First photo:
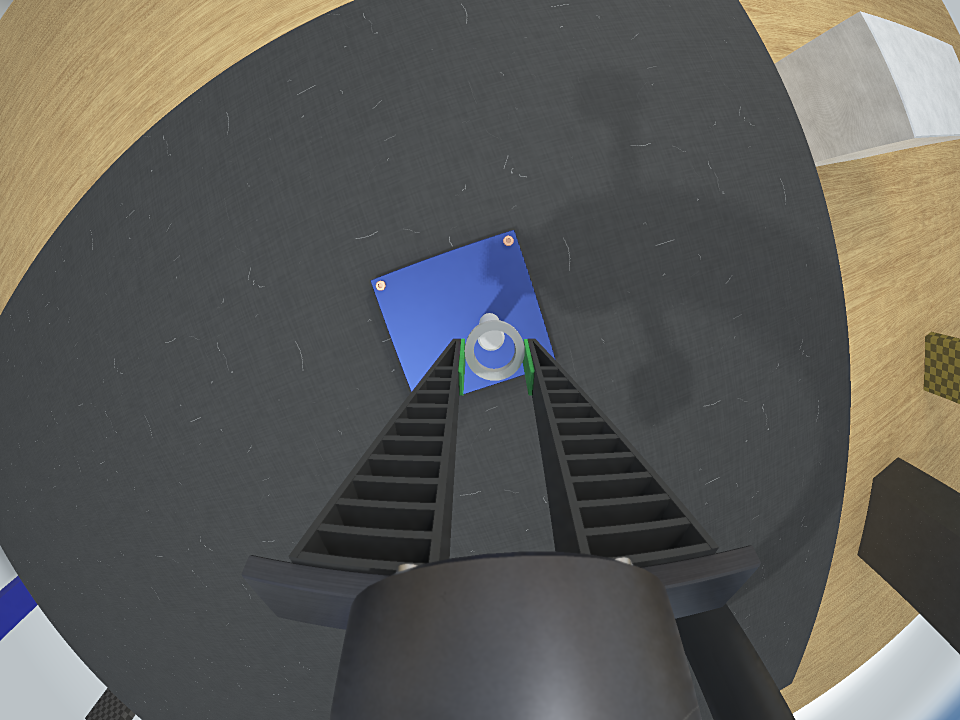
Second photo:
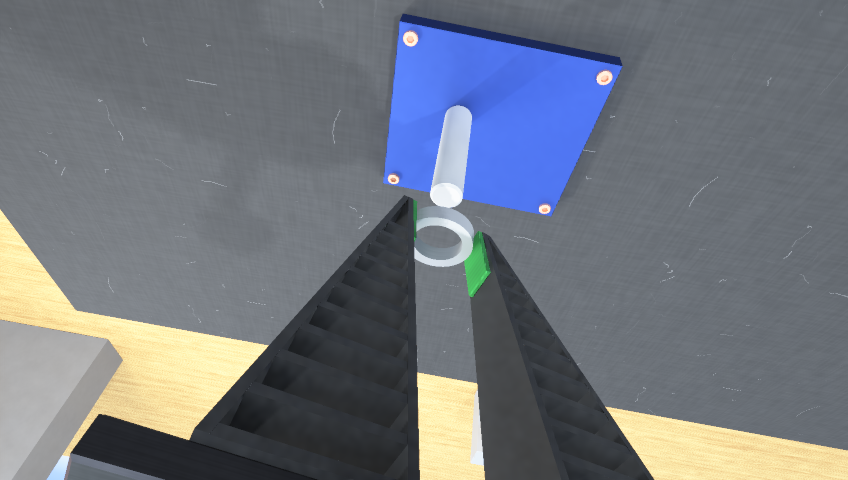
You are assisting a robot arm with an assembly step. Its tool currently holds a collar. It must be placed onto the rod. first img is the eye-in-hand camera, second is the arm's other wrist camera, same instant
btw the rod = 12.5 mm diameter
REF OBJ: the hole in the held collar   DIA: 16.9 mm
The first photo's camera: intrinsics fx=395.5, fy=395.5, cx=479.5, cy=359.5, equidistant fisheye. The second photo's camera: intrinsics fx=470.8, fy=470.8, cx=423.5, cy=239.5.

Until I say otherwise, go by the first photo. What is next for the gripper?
It's lined up and straight, so guide it straight on.
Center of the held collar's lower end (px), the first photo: (494, 348)
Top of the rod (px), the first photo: (491, 337)
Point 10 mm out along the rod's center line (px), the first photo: (491, 341)
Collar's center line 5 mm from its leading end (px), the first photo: (494, 351)
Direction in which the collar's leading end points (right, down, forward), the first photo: [0.00, -0.21, 0.98]
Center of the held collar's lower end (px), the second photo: (439, 231)
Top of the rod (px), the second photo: (446, 197)
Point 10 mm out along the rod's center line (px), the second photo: (443, 215)
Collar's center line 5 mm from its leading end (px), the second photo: (437, 241)
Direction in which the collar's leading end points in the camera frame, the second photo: [0.14, -0.71, 0.69]
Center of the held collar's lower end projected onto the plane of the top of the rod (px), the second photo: (445, 193)
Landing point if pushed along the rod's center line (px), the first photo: (493, 340)
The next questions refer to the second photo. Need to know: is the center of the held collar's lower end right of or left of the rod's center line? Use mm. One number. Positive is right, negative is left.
-0.4
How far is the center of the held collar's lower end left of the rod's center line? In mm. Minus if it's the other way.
0.4
